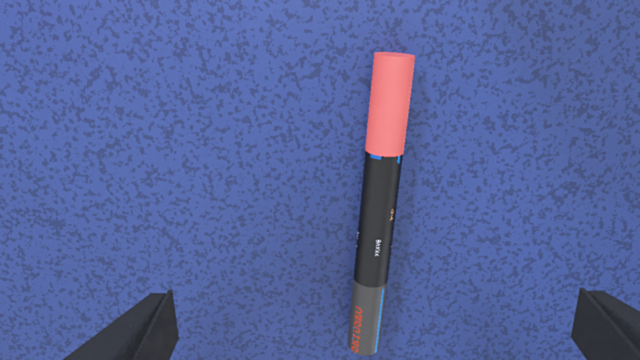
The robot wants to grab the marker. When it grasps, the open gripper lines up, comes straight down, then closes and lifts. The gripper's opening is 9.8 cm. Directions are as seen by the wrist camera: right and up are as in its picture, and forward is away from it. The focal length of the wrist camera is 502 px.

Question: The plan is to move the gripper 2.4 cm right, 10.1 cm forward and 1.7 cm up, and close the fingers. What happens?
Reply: It's held firmly, and lifts cleanly.

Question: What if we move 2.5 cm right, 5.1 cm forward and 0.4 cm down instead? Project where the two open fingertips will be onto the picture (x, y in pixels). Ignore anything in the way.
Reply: (290, 287) and (573, 285)

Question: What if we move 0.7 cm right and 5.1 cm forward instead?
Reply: (238, 275) and (521, 273)

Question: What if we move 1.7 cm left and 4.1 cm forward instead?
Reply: (161, 282) and (460, 281)

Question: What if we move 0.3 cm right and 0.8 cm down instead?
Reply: (186, 346) and (585, 345)

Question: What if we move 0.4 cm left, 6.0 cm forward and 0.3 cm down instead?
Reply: (212, 279) and (480, 277)

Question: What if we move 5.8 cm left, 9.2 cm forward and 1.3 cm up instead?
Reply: (103, 227) and (330, 225)
